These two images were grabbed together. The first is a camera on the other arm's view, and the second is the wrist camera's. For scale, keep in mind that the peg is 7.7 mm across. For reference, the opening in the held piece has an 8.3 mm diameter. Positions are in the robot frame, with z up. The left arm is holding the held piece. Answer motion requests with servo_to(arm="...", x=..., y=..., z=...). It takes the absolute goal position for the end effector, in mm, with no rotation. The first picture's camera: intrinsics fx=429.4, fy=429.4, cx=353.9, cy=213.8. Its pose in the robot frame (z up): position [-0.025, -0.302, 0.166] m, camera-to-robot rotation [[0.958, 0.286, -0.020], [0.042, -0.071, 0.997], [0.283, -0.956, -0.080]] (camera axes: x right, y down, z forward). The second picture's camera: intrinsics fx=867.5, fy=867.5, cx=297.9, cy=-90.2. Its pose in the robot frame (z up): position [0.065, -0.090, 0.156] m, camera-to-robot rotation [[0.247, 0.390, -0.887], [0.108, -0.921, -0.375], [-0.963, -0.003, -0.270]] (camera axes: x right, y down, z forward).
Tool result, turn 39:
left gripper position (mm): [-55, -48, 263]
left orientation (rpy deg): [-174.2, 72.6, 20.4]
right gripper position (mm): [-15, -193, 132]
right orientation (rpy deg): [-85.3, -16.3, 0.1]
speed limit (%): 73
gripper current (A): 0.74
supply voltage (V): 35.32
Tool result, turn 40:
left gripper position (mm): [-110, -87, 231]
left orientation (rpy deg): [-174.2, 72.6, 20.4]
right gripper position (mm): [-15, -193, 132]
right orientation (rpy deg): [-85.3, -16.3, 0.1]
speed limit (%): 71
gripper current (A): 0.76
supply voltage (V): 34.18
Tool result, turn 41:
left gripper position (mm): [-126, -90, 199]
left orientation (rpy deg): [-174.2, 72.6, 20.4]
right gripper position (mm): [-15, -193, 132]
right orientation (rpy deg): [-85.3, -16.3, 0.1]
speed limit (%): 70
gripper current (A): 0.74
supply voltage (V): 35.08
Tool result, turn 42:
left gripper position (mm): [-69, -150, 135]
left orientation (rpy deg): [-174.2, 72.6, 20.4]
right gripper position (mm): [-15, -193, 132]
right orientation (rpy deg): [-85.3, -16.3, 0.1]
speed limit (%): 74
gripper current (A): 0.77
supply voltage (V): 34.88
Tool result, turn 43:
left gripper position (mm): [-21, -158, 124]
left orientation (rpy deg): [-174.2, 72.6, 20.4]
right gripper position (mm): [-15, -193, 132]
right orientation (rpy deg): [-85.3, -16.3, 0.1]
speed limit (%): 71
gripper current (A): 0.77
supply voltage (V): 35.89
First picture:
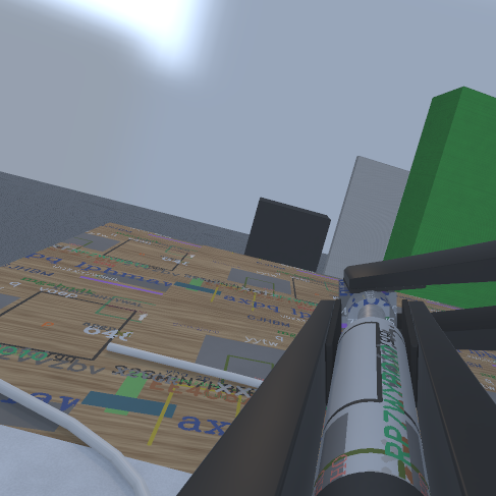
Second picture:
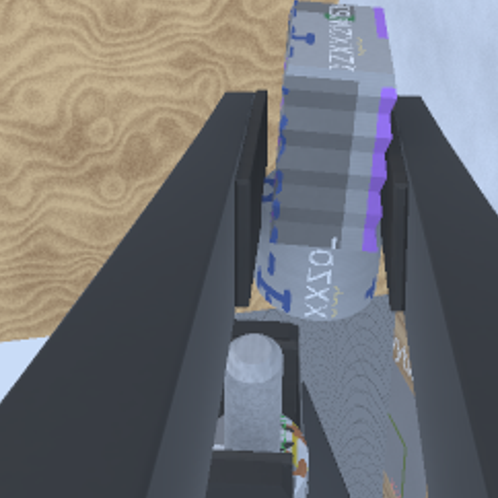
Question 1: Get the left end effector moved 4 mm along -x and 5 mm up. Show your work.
Now at [-21, -158, 124]
Move by [-4, 0, 5]
x: -21 - 4 = -25
y: -158 + 0 = -158
z: 124 + 5 = 129
Answer: servo_to(arm="left", x=-25, y=-158, z=129)
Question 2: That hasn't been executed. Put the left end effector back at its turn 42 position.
servo_to(arm="left", x=-69, y=-150, z=135)
